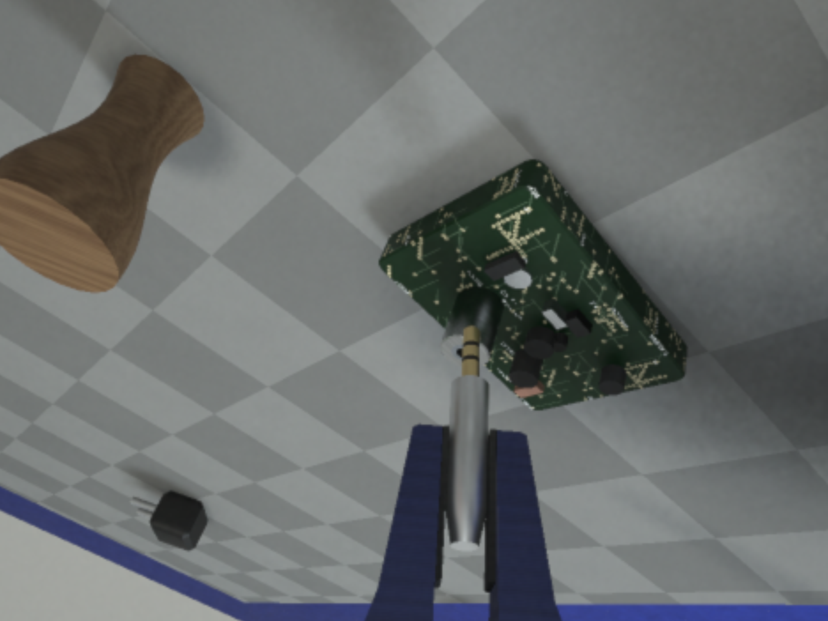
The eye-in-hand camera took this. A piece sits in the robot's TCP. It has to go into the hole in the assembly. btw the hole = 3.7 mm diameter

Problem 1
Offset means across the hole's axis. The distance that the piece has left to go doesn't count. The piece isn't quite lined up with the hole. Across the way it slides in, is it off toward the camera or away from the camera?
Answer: toward
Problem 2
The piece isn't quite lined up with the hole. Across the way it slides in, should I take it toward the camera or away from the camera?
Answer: away
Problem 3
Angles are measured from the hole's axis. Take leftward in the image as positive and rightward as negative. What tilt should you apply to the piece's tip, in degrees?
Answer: -13°
